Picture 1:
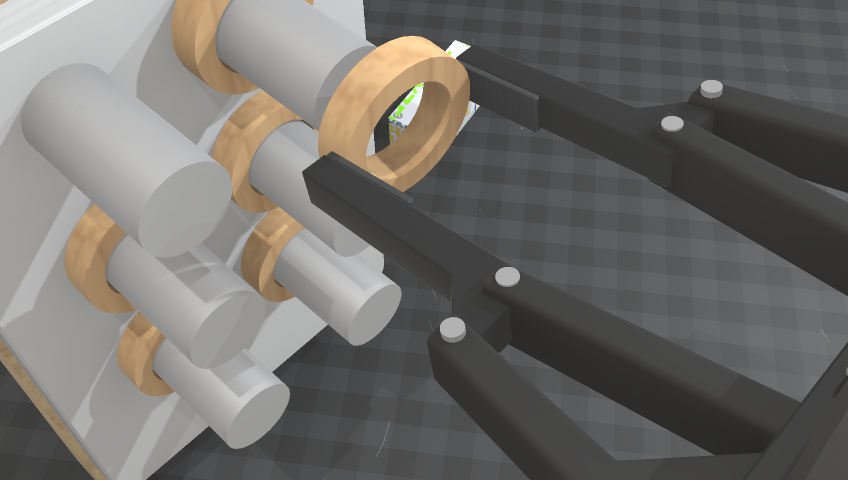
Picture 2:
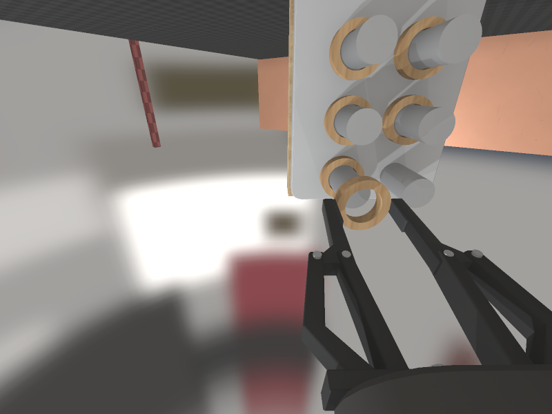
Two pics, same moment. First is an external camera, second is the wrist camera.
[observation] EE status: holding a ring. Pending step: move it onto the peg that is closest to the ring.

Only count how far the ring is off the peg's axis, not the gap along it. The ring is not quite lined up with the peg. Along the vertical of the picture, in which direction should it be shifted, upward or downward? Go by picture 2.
Upward

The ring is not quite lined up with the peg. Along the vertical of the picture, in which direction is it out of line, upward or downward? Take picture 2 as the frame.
Downward

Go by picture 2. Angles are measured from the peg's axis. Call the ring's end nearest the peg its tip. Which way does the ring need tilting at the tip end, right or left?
Right
